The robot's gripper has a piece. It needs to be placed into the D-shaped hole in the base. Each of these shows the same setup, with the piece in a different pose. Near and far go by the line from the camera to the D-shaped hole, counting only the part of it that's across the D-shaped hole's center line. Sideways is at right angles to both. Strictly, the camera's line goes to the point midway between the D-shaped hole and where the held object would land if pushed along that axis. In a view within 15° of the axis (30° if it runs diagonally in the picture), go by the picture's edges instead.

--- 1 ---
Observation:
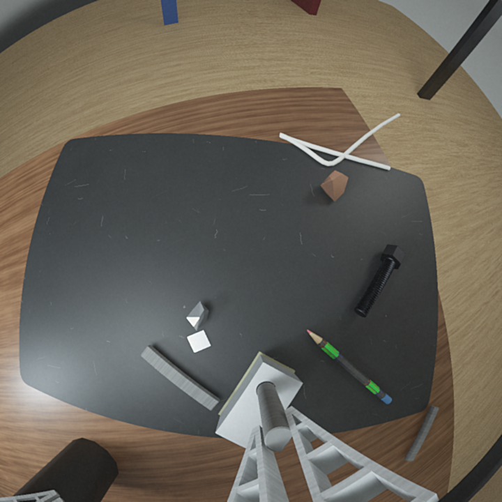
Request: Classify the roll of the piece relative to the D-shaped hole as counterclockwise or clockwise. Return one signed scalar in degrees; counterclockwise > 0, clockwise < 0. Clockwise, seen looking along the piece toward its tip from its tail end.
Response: 0
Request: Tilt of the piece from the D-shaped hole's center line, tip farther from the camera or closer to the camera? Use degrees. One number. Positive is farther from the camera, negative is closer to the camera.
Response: 0
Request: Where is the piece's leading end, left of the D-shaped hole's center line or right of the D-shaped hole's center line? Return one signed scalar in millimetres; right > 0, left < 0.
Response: 0.1
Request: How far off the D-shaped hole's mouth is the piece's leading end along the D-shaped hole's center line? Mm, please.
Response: Can't tell exactly from this far: probably 0 to 7 mm. A closer look would settle it.

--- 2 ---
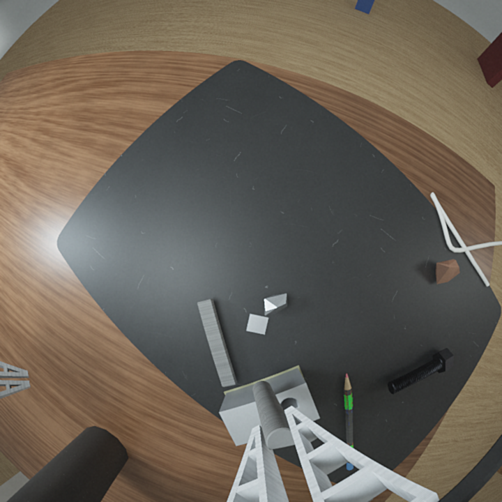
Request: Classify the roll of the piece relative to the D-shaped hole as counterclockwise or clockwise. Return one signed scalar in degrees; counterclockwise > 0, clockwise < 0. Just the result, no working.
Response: -13
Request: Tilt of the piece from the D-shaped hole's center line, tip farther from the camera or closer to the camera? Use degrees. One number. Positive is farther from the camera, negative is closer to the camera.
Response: 2
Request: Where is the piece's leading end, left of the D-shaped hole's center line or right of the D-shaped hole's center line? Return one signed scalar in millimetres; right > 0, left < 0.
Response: -19.4
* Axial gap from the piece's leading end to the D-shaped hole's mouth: 0.9 mm

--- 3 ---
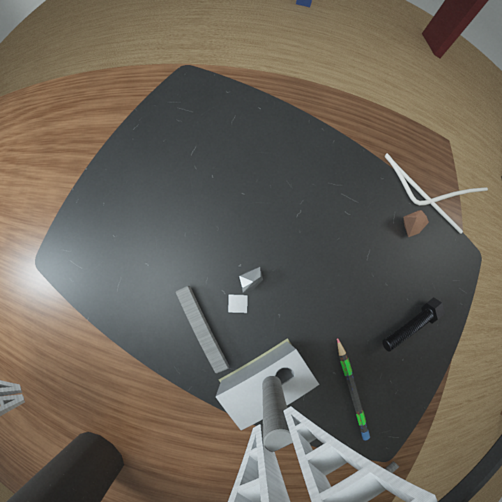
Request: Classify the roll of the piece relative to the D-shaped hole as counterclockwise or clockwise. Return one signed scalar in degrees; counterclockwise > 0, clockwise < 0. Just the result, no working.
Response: 0
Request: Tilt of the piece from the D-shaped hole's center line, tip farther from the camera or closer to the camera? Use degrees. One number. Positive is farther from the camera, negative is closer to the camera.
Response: 0
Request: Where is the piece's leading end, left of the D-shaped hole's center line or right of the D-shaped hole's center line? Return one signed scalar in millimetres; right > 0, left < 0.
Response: -11.9
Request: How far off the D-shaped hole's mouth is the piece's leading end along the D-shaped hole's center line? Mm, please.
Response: Can't tell exactly from this far: probably 0 to 7 mm. A closer look would settle it.

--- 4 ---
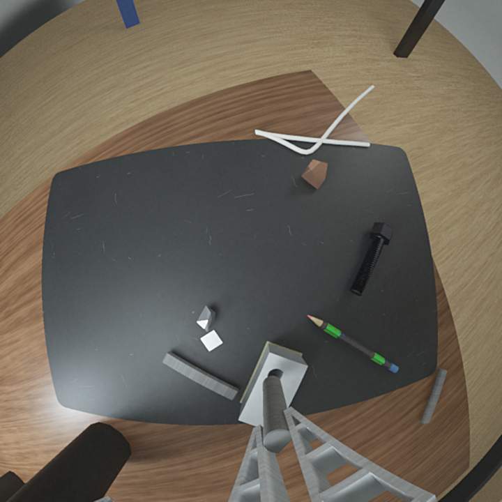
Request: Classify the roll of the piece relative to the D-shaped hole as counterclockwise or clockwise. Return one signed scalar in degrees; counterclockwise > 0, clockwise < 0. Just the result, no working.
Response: -12
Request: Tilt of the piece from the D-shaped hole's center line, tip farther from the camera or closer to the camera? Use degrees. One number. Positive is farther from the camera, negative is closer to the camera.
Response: 0
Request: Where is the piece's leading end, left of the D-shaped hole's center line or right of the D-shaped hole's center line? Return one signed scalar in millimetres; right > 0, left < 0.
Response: -4.4
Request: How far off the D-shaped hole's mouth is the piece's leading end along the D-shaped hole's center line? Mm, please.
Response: Can't tell exactly from this far: probably 10 to 33 mm. A closer look would settle it.

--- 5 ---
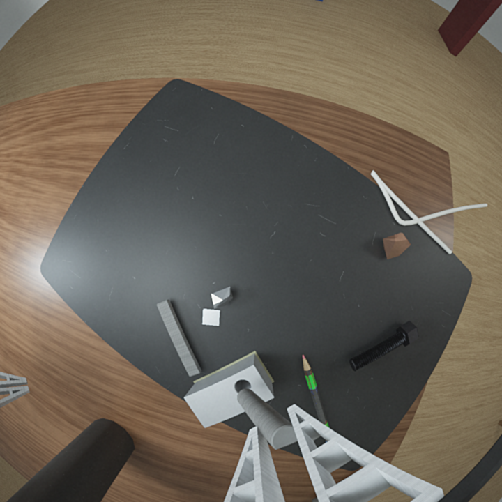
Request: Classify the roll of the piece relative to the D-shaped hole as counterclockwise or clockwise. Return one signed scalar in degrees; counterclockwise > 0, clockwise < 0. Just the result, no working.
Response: -16
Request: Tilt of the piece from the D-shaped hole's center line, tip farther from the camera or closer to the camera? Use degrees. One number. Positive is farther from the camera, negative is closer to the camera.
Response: 11
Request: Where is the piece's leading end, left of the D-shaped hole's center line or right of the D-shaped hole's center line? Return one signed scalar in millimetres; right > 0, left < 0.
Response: 3.9
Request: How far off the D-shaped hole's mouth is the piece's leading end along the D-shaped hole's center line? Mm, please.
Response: Can't tell exactly from this far: probably 11 to 35 mm. A closer look would settle it.

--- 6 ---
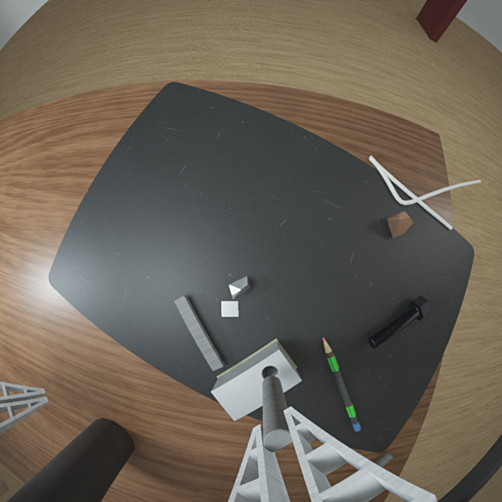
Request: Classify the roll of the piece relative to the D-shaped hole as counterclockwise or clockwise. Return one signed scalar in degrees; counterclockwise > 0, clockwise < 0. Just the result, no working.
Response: 0
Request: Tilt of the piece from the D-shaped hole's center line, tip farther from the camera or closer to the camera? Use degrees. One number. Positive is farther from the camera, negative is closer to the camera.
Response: 0
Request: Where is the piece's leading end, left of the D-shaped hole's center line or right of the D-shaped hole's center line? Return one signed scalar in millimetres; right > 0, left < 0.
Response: 0.0
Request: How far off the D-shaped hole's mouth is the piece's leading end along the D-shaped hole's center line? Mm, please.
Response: Can't tell exactly from this far: probably 11 to 34 mm. A closer look would settle it.

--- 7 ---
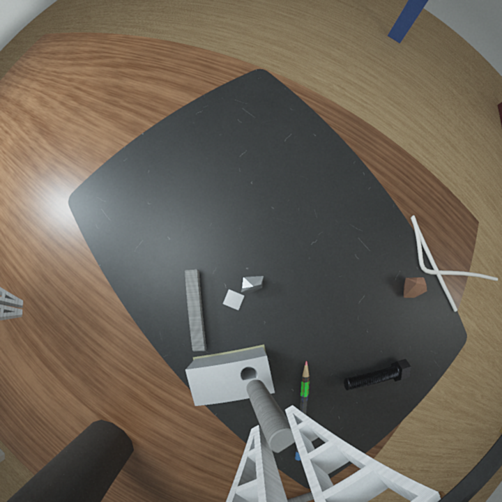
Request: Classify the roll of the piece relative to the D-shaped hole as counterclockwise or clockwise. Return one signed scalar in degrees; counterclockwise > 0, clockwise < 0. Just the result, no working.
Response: 22
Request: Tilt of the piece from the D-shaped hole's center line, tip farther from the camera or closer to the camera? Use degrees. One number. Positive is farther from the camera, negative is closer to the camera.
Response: 1
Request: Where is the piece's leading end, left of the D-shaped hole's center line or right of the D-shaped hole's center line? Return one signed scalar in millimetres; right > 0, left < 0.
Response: 4.3
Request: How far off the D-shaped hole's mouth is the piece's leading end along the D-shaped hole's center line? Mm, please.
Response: Can't tell exactly from this far: probably 12 to 35 mm. A closer look would settle it.

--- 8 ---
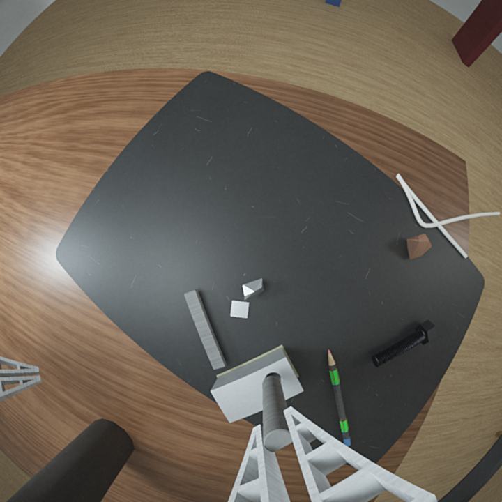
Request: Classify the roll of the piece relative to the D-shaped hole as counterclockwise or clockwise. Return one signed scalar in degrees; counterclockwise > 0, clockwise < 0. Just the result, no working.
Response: 8
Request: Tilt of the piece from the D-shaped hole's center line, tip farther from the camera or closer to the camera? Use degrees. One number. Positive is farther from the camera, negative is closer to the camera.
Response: 0
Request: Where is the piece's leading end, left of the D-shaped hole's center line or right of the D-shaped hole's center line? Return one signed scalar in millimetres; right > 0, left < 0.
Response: -1.8
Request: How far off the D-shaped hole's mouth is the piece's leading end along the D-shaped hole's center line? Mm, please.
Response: Can't tell exactly from this far: probably 7 to 30 mm. A closer look would settle it.
